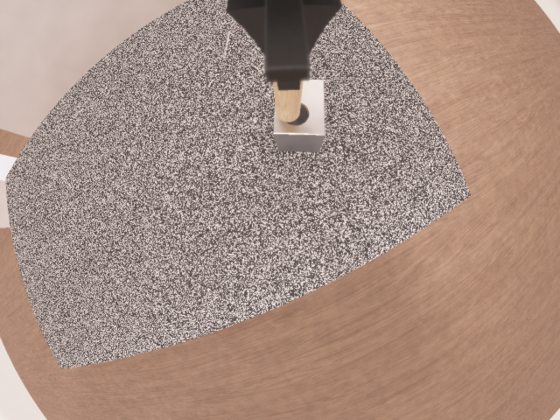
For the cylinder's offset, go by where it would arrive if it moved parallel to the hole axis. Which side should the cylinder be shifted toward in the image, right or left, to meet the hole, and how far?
Right, 6.6 mm
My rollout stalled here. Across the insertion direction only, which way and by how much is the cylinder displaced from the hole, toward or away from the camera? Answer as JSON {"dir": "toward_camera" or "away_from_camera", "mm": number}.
{"dir": "away_from_camera", "mm": 1.9}
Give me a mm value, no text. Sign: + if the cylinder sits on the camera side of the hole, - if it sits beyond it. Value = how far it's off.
-1.9
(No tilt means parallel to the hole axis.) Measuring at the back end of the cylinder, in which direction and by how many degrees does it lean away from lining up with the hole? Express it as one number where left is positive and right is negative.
-2°
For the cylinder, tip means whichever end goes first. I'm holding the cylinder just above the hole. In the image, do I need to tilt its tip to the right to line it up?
Yes
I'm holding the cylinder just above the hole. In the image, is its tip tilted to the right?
No
